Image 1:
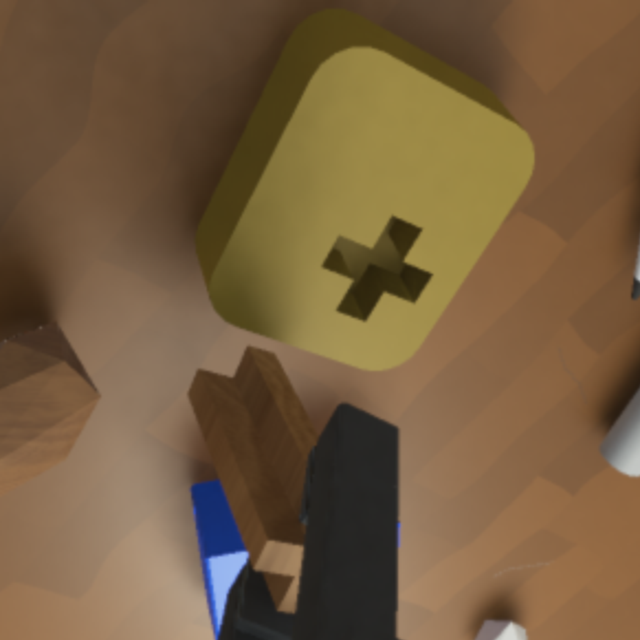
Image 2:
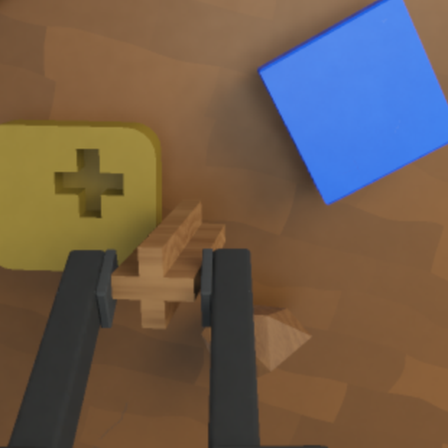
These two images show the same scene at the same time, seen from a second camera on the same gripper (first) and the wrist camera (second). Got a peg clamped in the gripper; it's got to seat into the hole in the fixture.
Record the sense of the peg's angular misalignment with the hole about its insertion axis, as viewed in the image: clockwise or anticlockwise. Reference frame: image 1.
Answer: anticlockwise
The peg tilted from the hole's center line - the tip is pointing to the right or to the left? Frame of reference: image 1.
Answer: Left
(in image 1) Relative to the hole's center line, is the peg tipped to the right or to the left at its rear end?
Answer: Right
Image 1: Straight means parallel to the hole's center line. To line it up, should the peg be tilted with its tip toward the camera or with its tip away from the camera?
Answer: Tilt it 5° with its tip toward the camera.
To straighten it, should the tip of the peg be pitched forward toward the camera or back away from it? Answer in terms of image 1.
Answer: The tip should be pitched forward toward the camera.
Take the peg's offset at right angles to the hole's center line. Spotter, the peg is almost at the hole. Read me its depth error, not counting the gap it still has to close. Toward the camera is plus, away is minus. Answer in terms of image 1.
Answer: -11.8 mm
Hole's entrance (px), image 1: (378, 270)
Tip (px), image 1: (241, 393)
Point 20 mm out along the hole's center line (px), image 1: (411, 335)
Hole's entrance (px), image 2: (89, 183)
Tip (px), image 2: (192, 232)
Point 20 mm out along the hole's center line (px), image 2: (73, 197)
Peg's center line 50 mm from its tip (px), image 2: (151, 288)
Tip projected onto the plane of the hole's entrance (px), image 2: (193, 229)
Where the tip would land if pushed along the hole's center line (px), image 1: (238, 383)
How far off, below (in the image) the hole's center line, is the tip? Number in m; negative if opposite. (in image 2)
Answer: 0.0137
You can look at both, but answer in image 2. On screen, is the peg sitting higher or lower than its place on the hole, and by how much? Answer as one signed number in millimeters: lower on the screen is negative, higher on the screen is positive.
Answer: -13.7 mm
